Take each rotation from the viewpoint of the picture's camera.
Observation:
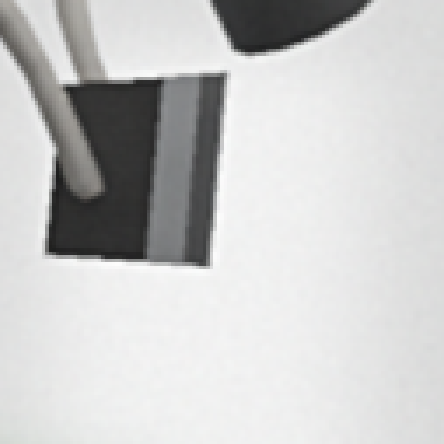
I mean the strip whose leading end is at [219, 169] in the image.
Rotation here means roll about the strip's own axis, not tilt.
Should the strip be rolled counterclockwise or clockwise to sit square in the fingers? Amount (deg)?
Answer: counterclockwise, 20 degrees
